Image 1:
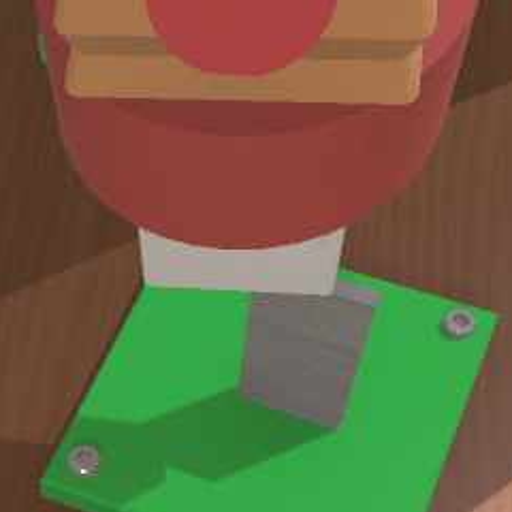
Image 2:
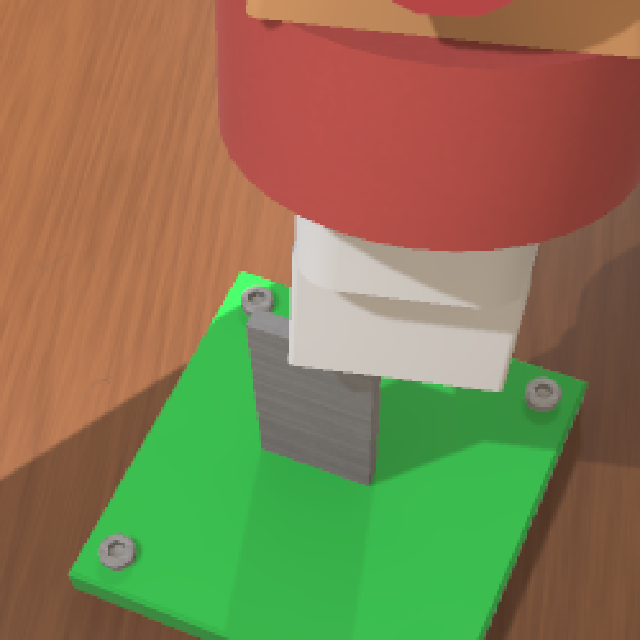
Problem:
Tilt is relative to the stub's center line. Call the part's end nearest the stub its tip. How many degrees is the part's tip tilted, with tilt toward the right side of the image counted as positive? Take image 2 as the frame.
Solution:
-4°
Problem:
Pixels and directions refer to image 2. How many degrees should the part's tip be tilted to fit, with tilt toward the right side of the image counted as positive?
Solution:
4°
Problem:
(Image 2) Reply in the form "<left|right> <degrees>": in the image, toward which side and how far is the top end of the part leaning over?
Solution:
right 4
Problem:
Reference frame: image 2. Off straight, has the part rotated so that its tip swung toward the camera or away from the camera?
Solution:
Toward the camera
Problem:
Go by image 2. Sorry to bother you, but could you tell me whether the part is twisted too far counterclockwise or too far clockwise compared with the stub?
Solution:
Counterclockwise
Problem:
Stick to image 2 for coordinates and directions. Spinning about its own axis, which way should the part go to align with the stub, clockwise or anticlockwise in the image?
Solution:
It should go clockwise.
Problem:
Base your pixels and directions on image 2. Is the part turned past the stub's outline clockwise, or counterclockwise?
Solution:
counterclockwise
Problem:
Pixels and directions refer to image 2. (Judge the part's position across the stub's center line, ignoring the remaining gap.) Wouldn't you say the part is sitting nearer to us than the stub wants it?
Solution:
Yes
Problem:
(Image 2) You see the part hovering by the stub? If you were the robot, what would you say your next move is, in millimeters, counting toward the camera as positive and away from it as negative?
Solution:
-3.0 mm
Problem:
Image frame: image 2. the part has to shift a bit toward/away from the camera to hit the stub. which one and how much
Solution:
away, 3.0 mm
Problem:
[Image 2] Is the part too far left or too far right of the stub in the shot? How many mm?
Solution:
Right, 10.5 mm
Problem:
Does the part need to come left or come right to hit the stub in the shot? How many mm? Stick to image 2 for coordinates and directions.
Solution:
Left, 10.5 mm
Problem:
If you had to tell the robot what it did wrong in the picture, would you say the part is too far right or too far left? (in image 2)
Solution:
I'd say it's too far right.
